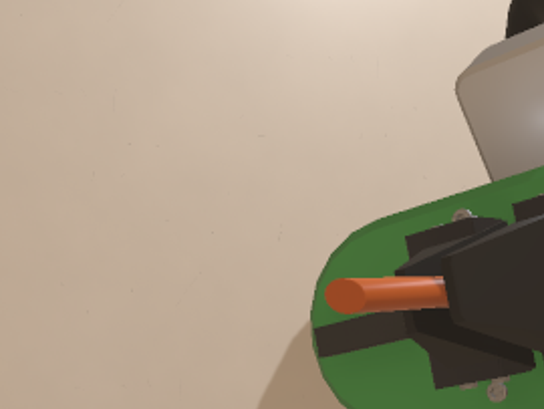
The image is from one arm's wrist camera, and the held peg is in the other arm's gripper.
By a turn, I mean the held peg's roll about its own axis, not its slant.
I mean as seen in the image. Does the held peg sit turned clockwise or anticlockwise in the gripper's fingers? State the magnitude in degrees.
22 deg clockwise
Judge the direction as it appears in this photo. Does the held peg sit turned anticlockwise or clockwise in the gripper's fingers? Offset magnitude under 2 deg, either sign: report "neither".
Clockwise
